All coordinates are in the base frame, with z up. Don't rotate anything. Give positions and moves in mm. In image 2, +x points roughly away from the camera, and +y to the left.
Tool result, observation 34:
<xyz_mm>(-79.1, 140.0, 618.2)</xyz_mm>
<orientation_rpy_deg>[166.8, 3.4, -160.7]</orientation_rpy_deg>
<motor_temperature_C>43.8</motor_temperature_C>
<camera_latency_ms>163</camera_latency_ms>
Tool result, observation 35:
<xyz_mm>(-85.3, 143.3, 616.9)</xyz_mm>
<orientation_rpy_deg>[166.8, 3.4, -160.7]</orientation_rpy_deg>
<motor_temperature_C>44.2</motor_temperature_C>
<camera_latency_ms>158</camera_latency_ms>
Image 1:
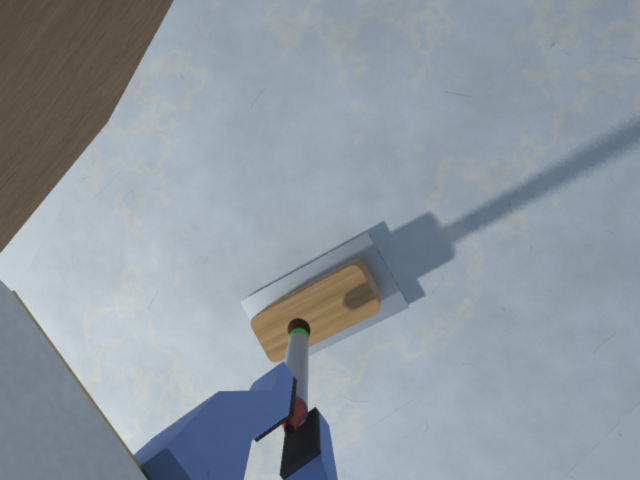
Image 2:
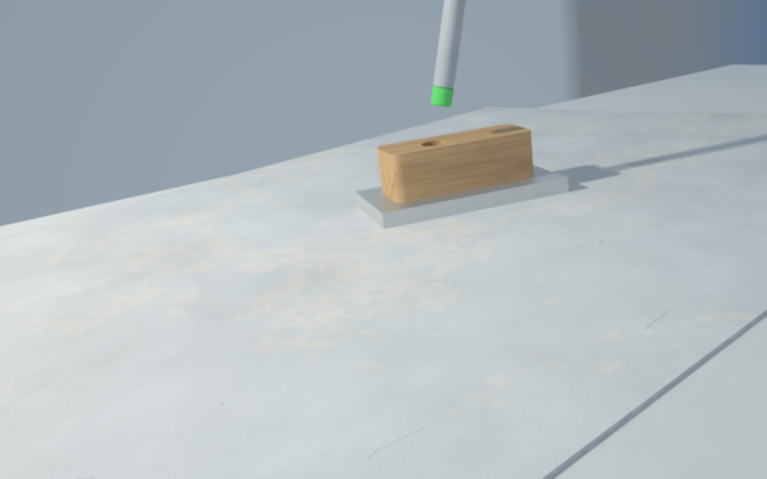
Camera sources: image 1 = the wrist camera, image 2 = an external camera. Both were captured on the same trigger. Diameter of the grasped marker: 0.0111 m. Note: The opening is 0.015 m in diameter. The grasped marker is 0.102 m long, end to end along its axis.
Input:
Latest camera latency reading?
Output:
158 ms
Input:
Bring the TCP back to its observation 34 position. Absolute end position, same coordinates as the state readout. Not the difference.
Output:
(-79.1, 140.0, 618.2)
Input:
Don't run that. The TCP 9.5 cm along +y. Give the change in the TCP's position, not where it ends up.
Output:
(0.0, 95.0, 0.0)
